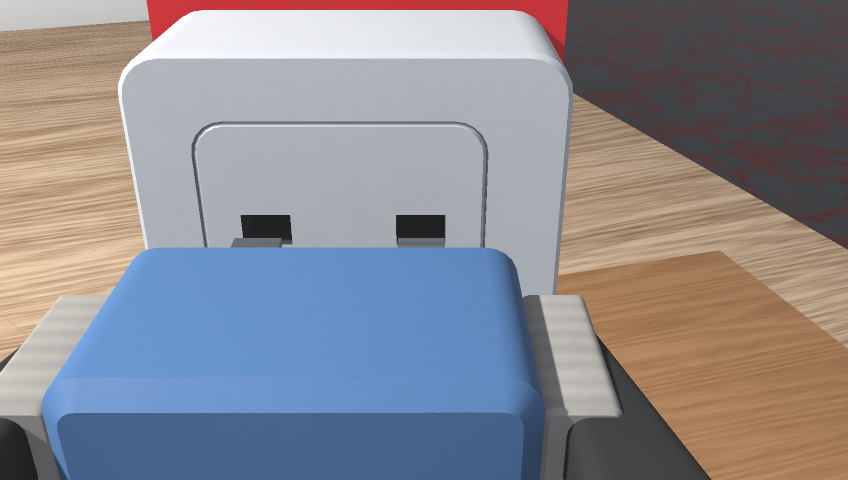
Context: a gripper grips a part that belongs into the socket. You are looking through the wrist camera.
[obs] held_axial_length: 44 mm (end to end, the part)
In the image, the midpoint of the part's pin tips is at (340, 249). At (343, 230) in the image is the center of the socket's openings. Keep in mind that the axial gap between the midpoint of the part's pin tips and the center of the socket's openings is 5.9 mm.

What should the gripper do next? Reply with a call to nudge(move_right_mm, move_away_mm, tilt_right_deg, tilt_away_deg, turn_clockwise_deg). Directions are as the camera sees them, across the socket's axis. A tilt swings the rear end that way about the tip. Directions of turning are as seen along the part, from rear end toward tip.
nudge(-0.1, 0.1, 0, 0, 0)

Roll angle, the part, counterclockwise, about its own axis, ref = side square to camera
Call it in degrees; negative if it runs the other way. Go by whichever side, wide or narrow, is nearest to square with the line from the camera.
12

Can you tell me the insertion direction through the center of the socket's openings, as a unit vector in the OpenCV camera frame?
[0.00, -0.46, 0.89]

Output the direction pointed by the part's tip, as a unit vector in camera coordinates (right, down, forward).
[0.00, -0.46, 0.89]

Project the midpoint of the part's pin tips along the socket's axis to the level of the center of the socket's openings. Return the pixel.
(344, 229)

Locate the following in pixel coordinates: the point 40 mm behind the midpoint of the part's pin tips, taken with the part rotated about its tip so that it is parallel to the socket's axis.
(302, 452)
